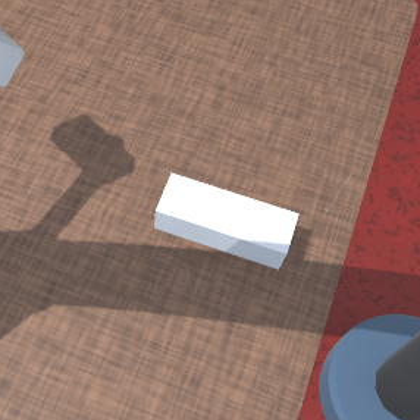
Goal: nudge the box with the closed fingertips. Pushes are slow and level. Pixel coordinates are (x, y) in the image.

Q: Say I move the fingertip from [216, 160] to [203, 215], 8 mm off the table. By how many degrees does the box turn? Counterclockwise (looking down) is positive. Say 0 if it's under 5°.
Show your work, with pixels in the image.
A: In the image, it goes mostly down.
The center of mass is at [224, 221].
The push's line passes left of the center of mass.
Pushing down, left of the center of mass, turns it counterclockwise.
Answer: 26
